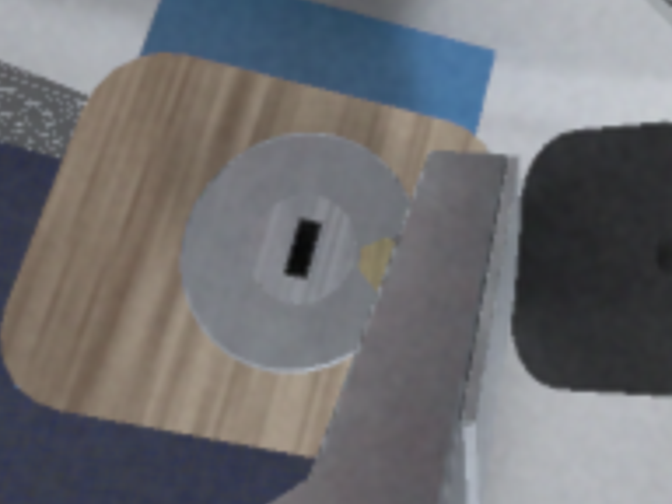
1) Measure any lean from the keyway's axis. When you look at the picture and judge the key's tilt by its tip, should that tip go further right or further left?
The tip should go further right.
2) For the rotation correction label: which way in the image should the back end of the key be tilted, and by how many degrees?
Left, 37°
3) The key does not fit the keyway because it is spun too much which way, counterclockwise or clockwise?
counterclockwise
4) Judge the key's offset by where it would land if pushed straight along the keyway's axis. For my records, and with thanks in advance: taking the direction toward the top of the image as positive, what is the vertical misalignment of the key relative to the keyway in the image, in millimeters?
-2.3 mm
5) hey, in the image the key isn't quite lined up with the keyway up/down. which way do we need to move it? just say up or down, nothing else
up
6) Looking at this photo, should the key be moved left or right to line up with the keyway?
It should be moved left.
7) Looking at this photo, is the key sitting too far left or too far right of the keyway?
It's sitting too far right.
